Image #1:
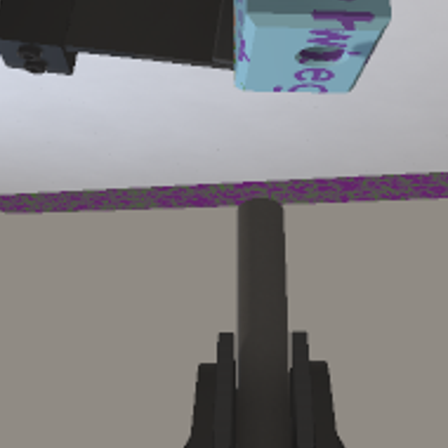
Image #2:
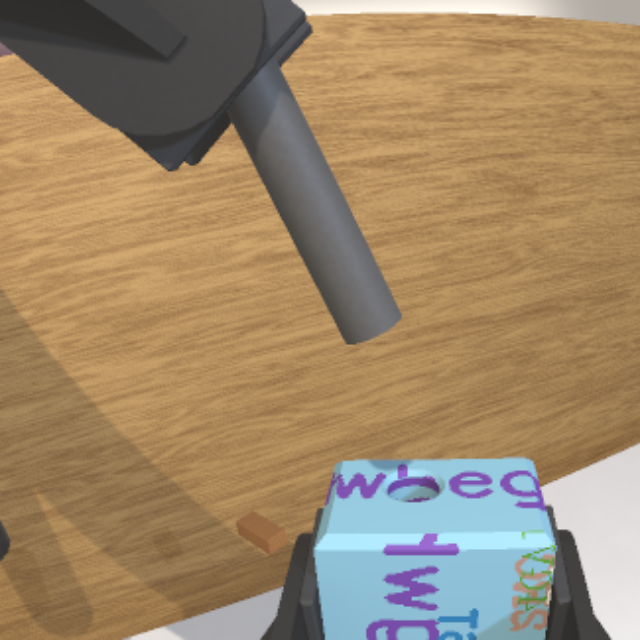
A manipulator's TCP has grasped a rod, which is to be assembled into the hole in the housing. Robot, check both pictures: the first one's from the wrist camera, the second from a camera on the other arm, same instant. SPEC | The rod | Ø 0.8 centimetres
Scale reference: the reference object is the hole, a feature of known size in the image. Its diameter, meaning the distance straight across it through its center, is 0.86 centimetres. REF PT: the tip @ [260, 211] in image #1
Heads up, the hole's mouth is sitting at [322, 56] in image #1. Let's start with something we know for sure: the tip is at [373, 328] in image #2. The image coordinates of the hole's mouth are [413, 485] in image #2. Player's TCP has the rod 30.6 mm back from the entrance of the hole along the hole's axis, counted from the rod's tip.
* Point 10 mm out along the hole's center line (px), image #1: [324, 106]
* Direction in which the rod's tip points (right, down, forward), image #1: [0.03, -0.80, 0.59]
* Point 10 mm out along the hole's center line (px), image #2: [411, 429]
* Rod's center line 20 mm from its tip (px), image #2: [301, 185]
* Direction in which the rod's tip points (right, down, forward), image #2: [0.42, 0.84, 0.34]
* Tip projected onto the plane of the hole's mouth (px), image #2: [383, 529]
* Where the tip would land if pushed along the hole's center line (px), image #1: [257, 46]

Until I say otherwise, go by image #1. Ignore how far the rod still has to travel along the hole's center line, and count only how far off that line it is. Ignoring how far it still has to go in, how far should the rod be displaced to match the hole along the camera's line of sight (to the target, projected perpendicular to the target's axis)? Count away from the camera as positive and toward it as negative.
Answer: +6 mm

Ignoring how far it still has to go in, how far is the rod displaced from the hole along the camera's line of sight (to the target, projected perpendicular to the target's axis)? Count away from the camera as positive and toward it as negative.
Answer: -6 mm

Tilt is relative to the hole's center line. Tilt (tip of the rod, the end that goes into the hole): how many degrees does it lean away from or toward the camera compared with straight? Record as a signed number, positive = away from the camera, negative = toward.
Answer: 23°

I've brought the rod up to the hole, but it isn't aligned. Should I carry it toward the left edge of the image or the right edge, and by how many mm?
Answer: The right edge, 12 mm

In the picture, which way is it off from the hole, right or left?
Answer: left

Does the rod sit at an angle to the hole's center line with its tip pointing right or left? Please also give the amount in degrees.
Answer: 2° left

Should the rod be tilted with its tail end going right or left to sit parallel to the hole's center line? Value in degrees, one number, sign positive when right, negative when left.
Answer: -2

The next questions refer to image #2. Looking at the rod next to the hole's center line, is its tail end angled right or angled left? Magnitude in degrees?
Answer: 23° left

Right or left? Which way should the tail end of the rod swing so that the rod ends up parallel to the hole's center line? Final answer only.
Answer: Right
